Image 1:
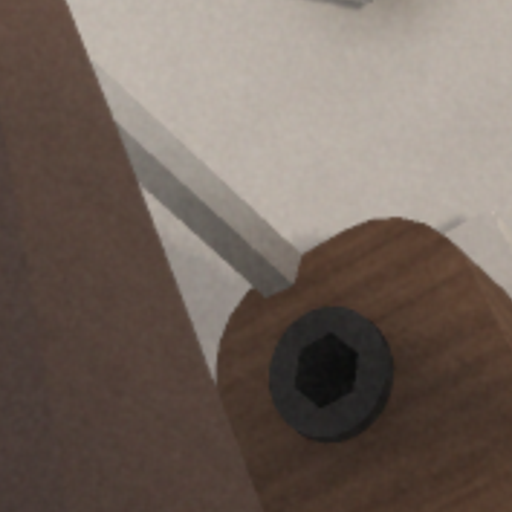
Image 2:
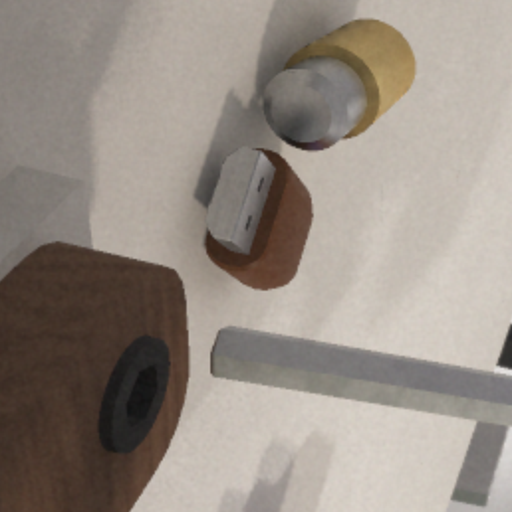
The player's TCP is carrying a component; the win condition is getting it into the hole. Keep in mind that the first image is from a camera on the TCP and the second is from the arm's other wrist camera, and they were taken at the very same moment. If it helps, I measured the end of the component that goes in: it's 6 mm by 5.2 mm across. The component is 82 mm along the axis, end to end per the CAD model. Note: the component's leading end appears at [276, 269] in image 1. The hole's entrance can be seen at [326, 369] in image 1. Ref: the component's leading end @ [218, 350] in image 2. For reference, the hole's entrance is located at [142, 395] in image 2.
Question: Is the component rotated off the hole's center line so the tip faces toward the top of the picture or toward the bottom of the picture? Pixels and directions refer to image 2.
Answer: down
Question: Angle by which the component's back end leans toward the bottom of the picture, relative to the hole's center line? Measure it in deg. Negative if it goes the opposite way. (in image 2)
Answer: -3.1
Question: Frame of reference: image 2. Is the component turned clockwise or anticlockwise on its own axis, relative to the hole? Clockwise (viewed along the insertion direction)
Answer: clockwise
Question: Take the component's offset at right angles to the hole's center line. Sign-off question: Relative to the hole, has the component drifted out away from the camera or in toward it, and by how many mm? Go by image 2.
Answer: Out away from the camera, 6 mm
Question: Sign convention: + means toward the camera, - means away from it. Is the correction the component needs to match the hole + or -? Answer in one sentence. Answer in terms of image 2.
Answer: The correction is +.
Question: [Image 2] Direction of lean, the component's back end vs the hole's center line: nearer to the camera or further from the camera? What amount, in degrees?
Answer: 2.9 degrees further
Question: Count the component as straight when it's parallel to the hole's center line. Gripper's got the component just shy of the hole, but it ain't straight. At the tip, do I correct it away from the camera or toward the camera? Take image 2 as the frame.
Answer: Away
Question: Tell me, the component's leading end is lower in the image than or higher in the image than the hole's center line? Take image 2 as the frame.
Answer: higher
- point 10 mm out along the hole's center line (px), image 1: [263, 319]
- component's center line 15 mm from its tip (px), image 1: [180, 181]
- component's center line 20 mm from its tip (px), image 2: [411, 383]
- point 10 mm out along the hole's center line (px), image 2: [247, 418]
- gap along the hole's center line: 4 mm
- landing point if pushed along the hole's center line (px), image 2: [182, 342]
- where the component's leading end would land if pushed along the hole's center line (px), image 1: [298, 288]
